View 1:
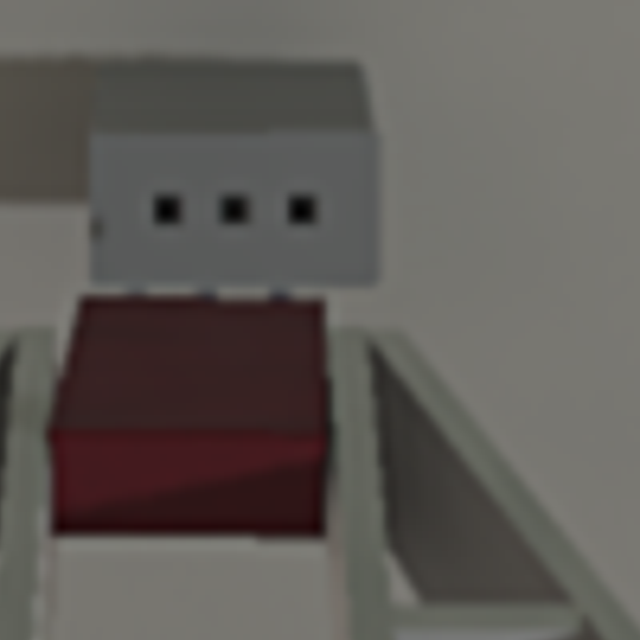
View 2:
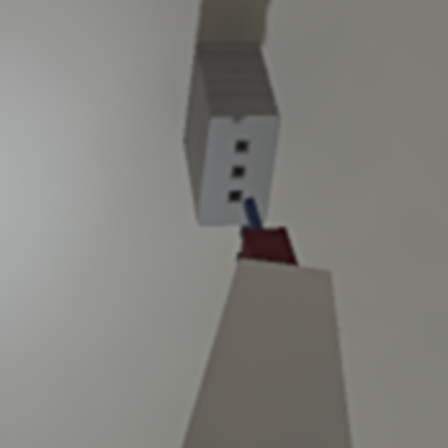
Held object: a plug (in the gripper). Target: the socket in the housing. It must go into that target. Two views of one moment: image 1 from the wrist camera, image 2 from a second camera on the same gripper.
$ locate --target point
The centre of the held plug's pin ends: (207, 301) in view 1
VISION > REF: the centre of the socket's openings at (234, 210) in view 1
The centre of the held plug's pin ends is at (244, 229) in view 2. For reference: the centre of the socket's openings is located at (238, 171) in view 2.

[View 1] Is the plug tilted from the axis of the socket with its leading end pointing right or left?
Right
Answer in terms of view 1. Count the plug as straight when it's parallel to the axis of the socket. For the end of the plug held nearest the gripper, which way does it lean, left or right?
left
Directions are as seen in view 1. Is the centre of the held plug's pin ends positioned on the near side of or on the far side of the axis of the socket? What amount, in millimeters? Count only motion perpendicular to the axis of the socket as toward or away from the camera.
Far side, 1.1 mm
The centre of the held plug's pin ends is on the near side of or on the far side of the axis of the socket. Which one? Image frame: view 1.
Far side
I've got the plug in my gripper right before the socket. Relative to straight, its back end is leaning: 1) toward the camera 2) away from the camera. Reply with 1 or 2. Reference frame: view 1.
1
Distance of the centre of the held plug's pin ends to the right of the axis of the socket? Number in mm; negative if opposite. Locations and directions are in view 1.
-1.5
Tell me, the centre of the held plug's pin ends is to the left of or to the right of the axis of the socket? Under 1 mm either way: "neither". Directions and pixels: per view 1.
Left
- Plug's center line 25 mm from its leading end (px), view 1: (189, 454)
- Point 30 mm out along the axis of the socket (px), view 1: (242, 394)
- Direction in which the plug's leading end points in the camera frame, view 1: [0.03, -0.04, 1.00]
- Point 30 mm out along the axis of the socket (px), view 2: (280, 358)
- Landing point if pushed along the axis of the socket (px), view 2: (230, 161)
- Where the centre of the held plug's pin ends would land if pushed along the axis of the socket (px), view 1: (206, 233)
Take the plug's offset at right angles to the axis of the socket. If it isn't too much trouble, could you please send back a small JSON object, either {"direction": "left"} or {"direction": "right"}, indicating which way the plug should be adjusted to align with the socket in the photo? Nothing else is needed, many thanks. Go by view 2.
{"direction": "right"}
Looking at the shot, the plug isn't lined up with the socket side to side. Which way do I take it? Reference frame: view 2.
Right
